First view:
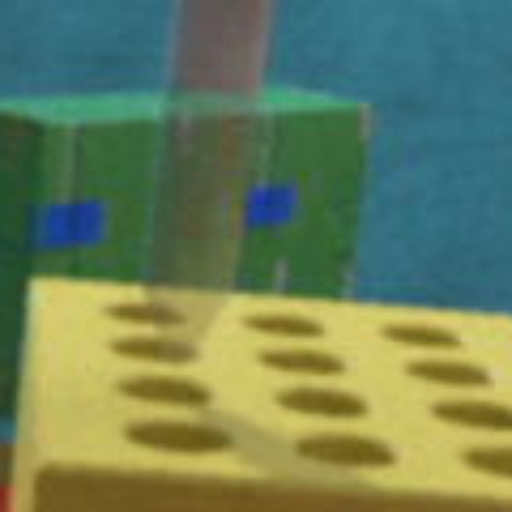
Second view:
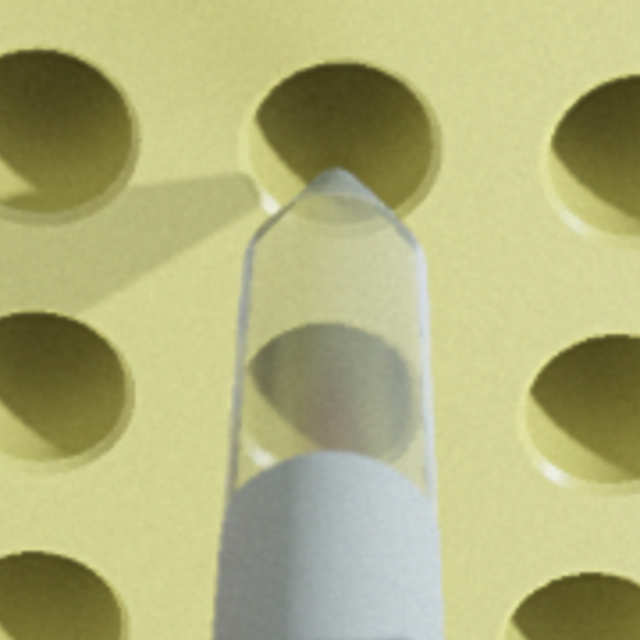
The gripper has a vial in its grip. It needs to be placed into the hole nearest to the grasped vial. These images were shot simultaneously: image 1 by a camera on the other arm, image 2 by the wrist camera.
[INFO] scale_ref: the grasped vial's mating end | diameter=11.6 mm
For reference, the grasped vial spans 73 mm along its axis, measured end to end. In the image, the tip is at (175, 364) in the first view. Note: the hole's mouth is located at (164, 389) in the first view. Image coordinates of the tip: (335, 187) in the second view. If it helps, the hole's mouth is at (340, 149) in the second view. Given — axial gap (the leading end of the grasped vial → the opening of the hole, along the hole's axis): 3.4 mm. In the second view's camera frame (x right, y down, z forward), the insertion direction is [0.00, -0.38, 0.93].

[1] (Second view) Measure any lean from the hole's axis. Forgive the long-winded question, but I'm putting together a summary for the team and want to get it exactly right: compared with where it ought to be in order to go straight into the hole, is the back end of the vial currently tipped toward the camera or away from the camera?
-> Away
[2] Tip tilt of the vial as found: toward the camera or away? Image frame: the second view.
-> As found, the tip is tilted 1.6° toward the camera.
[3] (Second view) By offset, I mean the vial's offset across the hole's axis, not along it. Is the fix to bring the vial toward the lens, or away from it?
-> Toward the lens, 1 mm.
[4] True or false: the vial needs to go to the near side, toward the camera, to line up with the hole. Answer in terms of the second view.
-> True
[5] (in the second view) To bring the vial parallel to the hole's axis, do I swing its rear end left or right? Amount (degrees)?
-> Right, 0.9°
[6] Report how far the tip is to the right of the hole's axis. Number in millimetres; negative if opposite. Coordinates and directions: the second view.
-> 0
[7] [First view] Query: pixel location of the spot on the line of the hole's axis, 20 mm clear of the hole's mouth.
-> (180, 236)
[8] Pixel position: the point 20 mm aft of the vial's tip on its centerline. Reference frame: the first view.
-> (195, 211)
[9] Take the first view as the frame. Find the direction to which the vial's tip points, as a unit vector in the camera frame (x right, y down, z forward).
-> [-0.12, 0.98, 0.18]
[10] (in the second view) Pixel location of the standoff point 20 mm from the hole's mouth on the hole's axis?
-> (343, 310)
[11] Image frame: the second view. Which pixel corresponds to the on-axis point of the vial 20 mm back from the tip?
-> (332, 365)
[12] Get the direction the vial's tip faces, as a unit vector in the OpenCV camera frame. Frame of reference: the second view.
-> [0.01, -0.40, 0.92]
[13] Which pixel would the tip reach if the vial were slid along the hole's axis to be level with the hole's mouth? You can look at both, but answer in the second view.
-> (335, 162)
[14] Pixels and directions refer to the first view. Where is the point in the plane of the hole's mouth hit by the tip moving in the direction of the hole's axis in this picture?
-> (173, 390)
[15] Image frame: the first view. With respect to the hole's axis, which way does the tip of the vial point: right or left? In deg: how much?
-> Left, 1.8°
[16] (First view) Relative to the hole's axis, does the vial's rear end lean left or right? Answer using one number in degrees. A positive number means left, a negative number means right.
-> -1.8
